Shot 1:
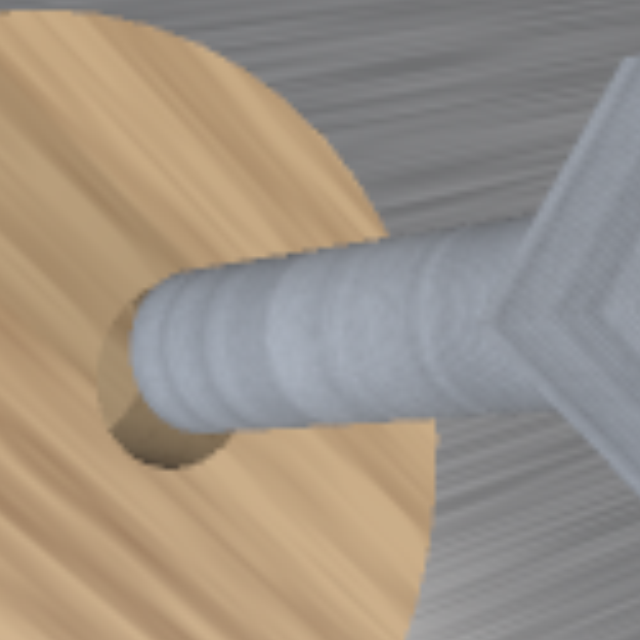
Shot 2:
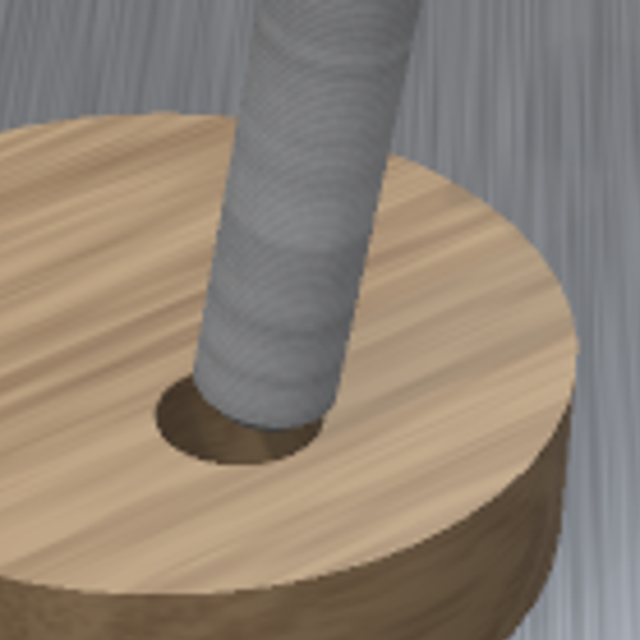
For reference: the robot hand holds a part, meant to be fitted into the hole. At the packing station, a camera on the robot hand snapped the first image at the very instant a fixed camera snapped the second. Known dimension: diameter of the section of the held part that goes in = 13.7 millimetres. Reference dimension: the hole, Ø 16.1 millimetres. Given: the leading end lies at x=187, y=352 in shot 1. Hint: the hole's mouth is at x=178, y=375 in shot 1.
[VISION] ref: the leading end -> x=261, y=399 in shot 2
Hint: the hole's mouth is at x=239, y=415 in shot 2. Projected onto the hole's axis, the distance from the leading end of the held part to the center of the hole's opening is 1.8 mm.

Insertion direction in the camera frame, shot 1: [-0.69, -0.07, 0.72]
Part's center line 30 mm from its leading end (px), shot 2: x=317, y=116
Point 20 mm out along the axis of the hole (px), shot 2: x=242, y=226
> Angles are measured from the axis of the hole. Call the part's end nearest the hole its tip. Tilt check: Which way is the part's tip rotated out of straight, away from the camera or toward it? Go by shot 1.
The tip is rotated 2° away from the camera.
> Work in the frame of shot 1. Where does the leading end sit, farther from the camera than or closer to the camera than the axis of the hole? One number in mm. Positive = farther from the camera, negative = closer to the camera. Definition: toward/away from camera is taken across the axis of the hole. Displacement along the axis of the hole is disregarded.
-0.7
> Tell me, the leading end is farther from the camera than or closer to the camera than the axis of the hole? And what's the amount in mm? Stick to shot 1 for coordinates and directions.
Closer, 0.7 mm
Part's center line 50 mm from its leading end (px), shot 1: x=596, y=306
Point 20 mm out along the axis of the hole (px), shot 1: x=320, y=398
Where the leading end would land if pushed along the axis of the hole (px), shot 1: x=175, y=351
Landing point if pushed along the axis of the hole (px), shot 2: x=261, y=415
